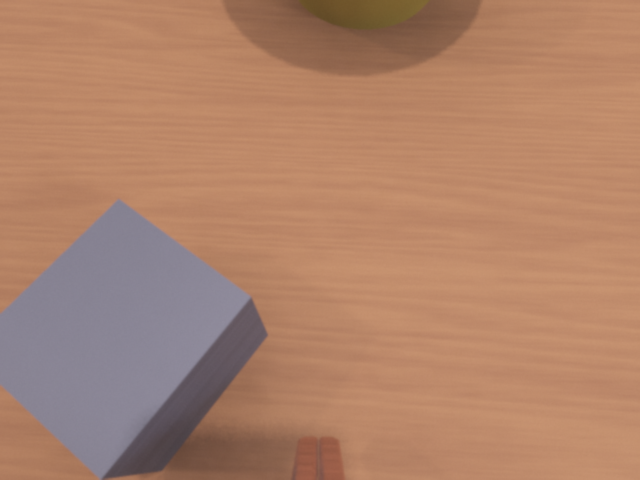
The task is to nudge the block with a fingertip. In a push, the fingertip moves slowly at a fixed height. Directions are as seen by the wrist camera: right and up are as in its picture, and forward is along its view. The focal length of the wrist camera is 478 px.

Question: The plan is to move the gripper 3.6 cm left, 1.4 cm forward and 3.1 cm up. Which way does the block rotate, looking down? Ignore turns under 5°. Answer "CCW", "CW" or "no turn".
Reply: CCW

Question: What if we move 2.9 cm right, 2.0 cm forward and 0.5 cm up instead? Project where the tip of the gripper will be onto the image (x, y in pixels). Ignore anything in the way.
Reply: [435, 389]

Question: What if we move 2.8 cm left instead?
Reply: [182, 446]
